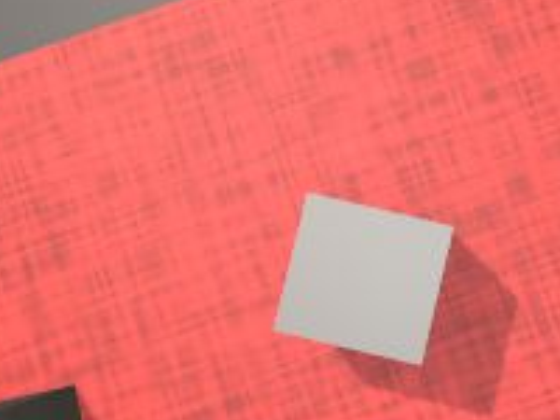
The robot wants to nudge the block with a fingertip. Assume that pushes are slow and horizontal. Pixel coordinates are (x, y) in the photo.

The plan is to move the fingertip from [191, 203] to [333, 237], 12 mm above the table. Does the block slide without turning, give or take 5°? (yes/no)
no

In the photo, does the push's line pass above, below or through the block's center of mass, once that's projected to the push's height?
Above it

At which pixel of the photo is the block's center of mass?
[373, 275]

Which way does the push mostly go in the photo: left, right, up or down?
right
